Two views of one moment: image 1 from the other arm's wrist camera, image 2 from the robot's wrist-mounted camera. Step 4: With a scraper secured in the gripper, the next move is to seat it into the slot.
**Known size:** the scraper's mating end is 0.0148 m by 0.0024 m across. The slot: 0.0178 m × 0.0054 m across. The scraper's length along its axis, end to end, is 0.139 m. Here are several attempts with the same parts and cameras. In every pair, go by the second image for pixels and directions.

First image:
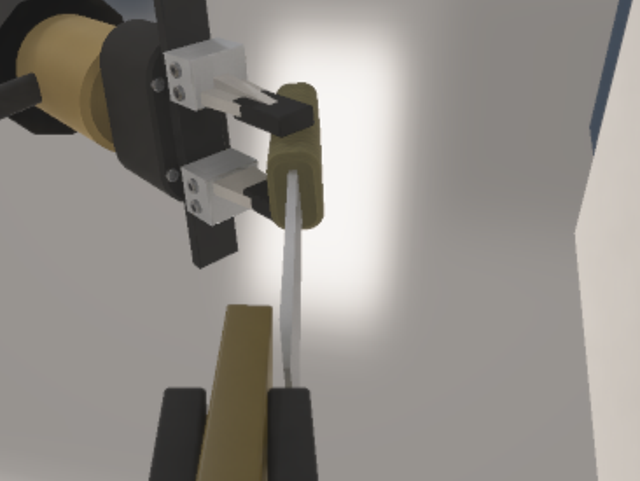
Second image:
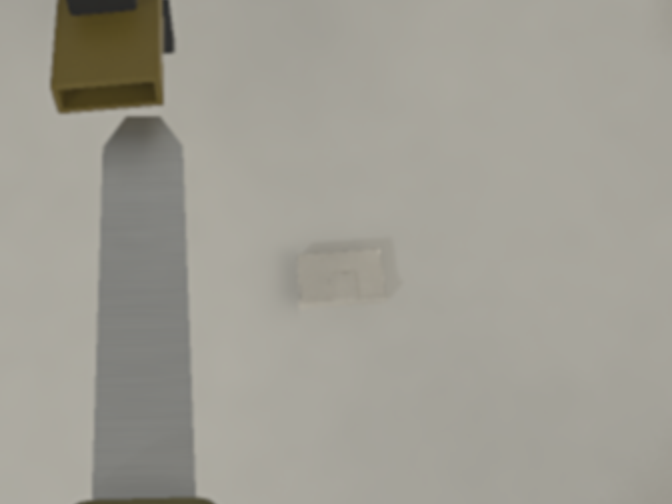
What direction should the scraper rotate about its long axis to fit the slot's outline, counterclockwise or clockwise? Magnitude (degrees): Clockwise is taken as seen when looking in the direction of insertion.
Counterclockwise, 6°

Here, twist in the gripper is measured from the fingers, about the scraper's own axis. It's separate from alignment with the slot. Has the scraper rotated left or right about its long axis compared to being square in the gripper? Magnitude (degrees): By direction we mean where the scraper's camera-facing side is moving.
0°

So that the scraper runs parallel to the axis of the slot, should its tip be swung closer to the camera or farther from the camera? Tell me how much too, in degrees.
0°
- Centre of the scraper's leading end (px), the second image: (142, 117)
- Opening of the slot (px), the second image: (107, 95)

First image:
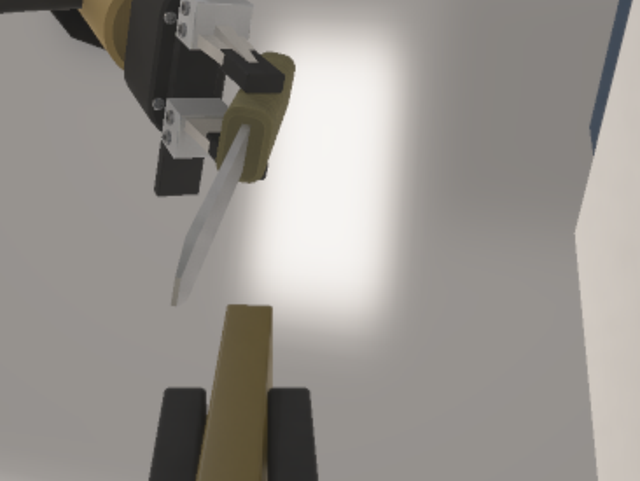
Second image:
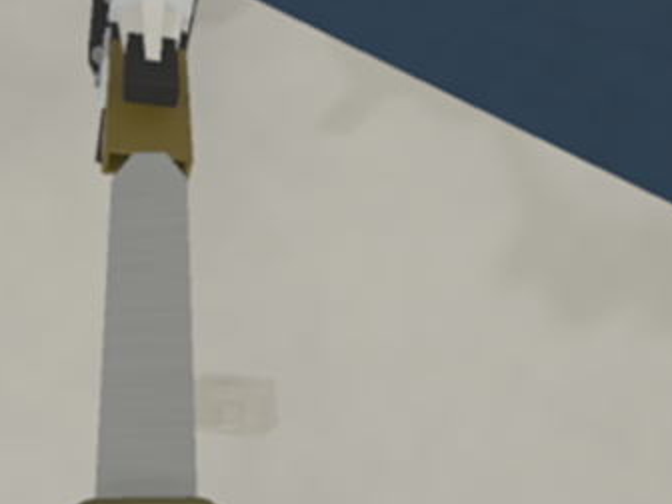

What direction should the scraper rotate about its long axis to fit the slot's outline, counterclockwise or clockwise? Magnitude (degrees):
Clockwise, 10°

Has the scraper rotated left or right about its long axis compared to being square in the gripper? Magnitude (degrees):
0°

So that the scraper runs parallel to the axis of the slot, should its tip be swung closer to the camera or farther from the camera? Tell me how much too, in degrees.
Farther, 5°
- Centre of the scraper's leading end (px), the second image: (149, 155)
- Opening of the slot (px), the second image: (147, 166)

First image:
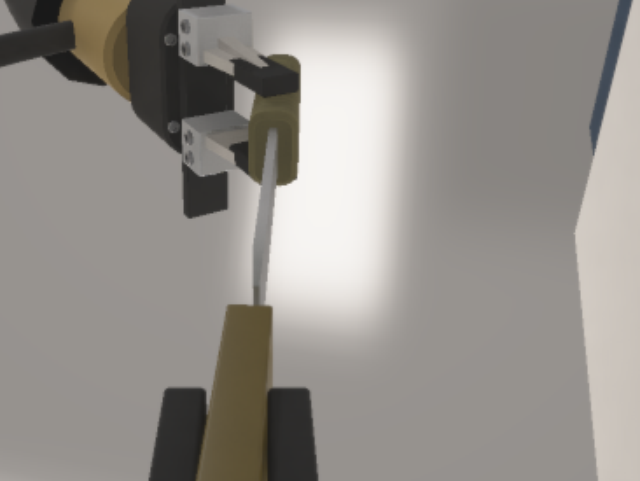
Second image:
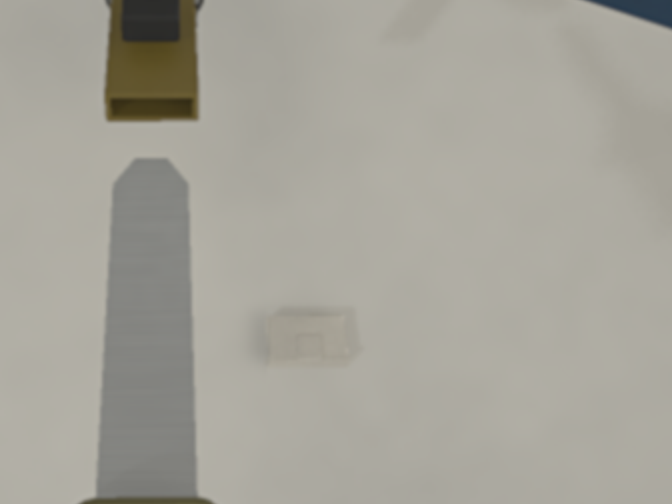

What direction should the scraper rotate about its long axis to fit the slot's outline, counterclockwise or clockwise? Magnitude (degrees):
0°

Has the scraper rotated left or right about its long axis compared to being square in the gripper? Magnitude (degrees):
0°

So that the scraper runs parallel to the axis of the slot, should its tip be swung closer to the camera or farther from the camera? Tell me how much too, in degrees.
0°
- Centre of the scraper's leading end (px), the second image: (151, 160)
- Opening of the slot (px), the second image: (151, 107)
